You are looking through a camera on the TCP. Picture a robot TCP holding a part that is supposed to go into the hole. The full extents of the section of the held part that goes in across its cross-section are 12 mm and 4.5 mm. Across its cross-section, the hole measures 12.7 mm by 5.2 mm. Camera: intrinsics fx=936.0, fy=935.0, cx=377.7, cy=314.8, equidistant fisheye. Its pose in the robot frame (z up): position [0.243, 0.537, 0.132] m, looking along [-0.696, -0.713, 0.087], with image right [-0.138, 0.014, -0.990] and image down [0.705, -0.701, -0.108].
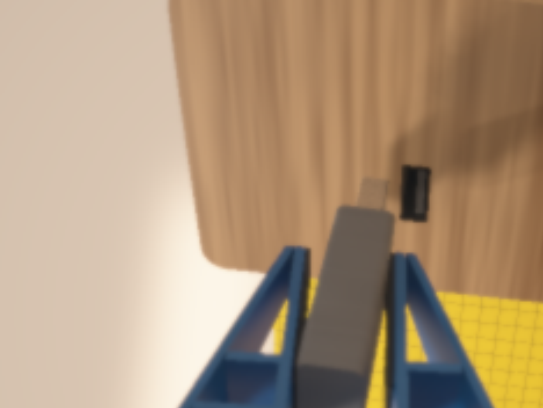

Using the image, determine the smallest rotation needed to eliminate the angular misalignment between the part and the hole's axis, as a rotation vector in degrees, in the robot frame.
[0, 0, 0]
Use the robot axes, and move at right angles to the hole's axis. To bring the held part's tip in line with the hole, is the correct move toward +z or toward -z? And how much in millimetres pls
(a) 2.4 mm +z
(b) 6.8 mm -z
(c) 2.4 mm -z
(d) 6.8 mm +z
b
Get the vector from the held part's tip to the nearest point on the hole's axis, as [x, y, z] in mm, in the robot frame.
[0.0, -0.2, -6.8]
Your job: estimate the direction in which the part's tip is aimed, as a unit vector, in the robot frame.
[-1.00, 0.00, 0.00]
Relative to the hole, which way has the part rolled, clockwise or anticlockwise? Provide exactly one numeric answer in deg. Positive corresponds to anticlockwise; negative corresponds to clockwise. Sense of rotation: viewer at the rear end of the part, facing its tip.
-3
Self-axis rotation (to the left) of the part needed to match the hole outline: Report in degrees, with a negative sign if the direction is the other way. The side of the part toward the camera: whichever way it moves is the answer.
3
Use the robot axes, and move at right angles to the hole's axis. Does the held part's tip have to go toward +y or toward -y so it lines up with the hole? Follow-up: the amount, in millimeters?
0.2 mm -y
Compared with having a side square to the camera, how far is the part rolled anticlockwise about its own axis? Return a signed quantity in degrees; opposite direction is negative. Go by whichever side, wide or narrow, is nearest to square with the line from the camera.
6
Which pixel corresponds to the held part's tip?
(373, 204)
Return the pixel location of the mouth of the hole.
(415, 194)
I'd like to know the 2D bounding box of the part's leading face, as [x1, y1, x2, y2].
[359, 175, 388, 232]
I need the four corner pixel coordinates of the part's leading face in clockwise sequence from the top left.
(362, 175), (388, 179), (384, 232), (359, 228)
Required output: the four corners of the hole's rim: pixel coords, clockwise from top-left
(401, 164), (431, 167), (427, 223), (399, 220)
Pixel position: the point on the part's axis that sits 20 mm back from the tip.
(356, 282)
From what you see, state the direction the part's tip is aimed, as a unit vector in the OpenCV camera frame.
[0.13, -0.71, 0.69]
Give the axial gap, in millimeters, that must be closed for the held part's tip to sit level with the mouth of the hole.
4.2 mm
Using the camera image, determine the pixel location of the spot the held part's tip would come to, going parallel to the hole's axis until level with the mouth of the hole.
(377, 189)
